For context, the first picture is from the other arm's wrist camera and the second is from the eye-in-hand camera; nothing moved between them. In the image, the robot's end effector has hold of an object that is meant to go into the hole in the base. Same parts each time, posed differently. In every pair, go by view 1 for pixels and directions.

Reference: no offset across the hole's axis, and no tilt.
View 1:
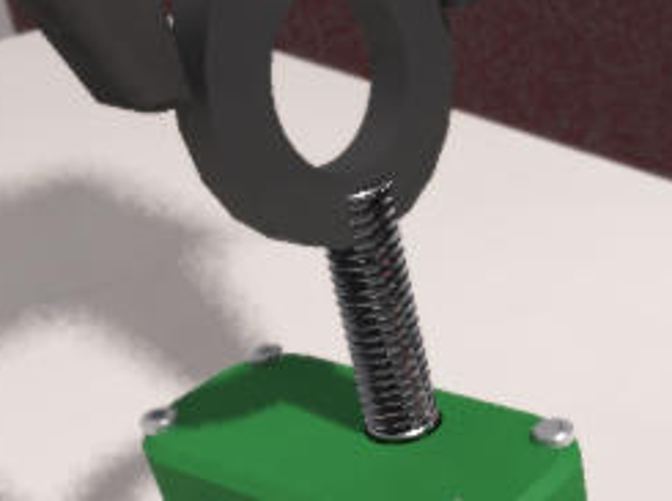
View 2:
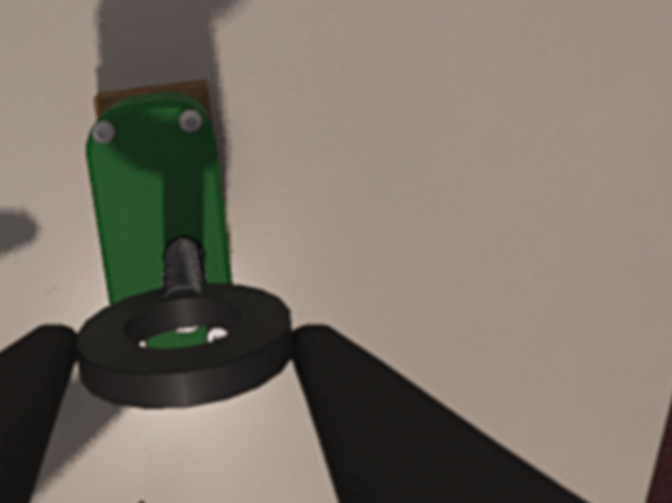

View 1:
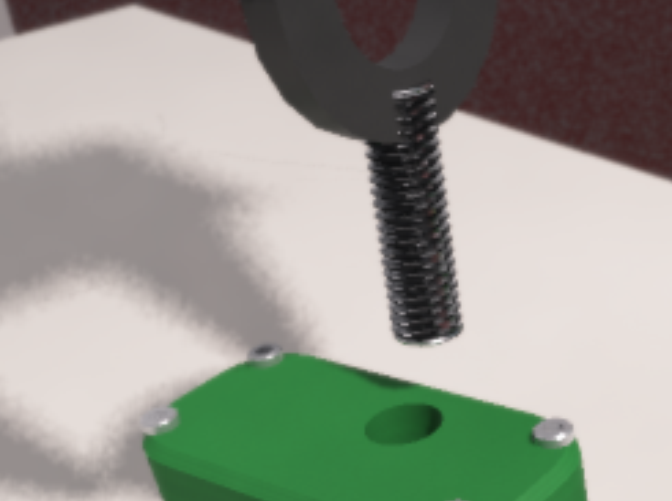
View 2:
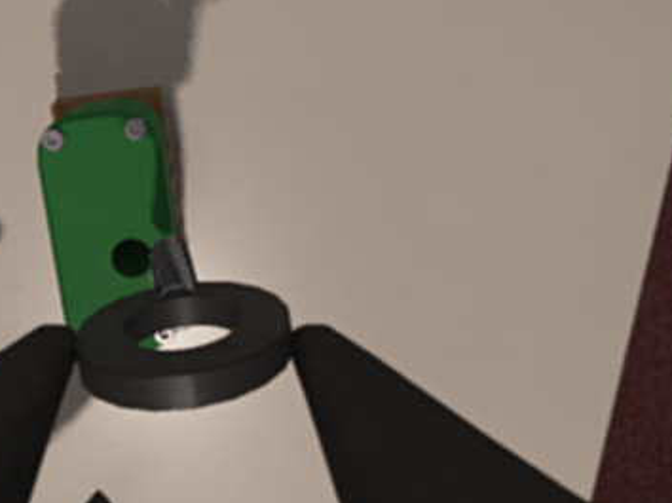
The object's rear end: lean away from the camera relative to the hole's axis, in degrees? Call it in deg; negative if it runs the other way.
2.4

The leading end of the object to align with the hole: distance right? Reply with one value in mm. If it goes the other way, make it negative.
-5.8

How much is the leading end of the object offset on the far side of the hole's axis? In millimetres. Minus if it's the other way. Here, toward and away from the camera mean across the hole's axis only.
8.8
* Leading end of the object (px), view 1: x=428, y=333
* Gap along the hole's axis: 8.3 mm

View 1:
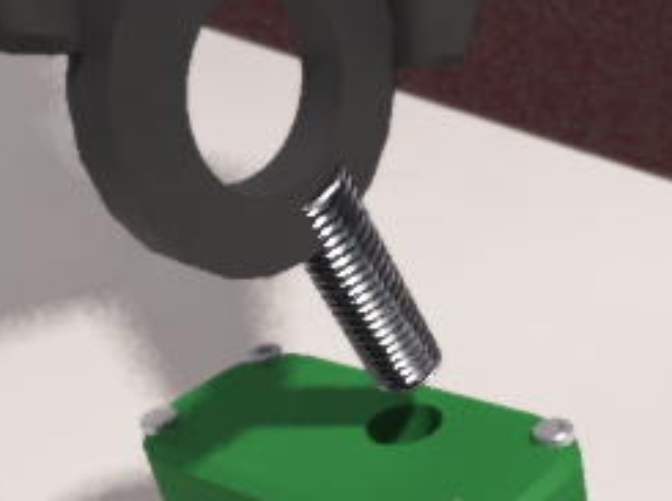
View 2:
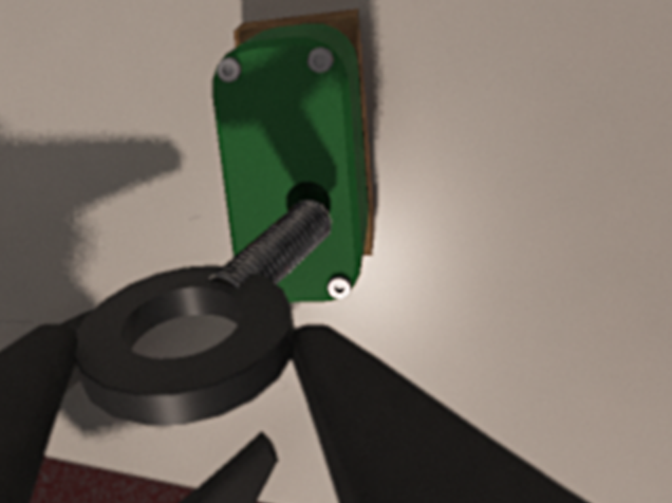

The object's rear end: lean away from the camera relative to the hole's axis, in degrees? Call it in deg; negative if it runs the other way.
-20.1

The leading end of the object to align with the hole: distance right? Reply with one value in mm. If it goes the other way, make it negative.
-2.1

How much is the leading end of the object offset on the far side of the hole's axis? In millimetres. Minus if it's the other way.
0.5
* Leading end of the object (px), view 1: x=407, y=366
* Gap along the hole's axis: 8.1 mm
